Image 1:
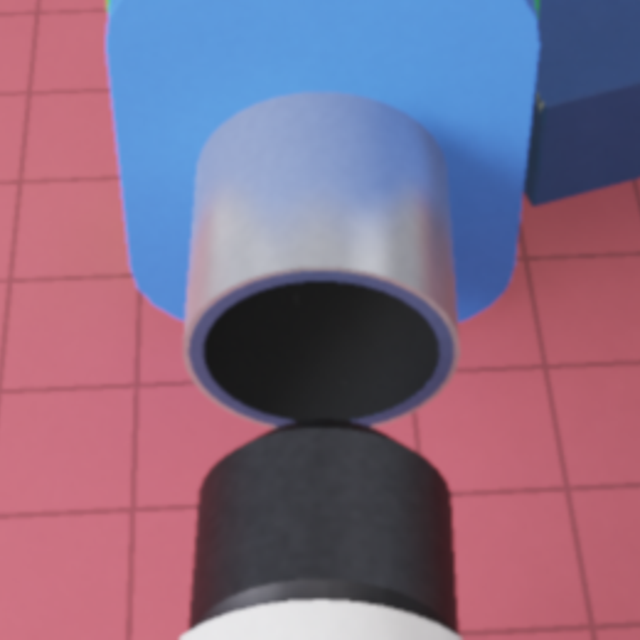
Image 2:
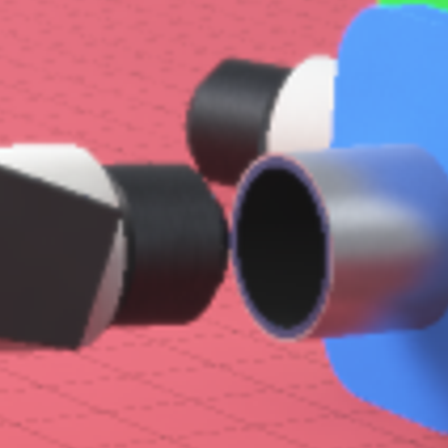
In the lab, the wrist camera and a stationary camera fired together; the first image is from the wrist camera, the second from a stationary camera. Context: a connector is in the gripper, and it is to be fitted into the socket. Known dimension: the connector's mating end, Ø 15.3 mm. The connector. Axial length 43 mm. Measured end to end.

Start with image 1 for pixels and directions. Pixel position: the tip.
[325, 471]
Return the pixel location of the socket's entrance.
[321, 354]
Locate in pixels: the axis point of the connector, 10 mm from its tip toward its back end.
[323, 626]
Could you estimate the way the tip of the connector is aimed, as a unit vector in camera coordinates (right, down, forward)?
[0.01, -0.61, 0.79]
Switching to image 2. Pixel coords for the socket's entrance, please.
[280, 247]
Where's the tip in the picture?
[199, 242]
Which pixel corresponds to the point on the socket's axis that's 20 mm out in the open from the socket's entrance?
[100, 263]
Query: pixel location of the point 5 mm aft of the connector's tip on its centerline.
[154, 244]
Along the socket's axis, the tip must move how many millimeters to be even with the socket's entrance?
9.4 mm
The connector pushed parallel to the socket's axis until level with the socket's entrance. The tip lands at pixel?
[283, 235]
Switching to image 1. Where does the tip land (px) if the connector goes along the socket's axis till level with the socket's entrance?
[325, 343]
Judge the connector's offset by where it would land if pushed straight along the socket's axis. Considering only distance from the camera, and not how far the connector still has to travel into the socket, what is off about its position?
It is too close to the camera
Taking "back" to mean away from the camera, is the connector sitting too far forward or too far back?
too far forward
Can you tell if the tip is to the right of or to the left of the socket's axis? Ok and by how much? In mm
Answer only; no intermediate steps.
right, 0.3 mm
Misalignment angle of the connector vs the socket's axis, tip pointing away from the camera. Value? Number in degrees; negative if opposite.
+2
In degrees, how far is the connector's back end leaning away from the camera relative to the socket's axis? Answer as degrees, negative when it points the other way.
-2
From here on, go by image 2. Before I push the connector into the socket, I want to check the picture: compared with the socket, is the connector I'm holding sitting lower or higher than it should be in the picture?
higher
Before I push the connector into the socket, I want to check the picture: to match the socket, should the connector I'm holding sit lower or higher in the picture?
lower
